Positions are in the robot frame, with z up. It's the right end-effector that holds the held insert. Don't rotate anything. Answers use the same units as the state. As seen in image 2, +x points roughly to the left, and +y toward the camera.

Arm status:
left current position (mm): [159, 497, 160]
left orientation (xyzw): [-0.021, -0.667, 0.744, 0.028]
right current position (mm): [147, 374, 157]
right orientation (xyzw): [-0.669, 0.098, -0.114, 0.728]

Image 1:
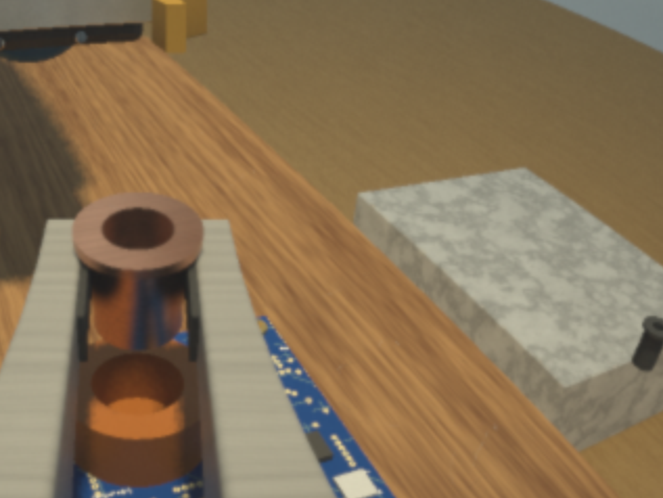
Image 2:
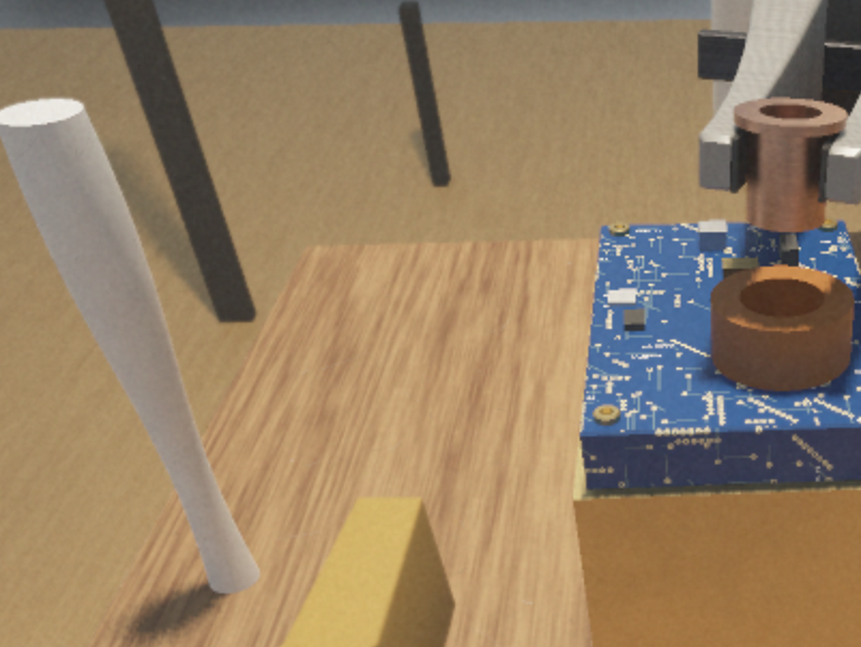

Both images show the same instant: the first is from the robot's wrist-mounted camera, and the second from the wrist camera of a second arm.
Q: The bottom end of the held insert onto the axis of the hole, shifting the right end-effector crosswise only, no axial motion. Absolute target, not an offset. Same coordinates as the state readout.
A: [147, 375, 157]
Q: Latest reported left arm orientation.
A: [-0.021, -0.667, 0.744, 0.028]
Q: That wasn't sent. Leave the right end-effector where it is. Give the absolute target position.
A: [147, 374, 157]
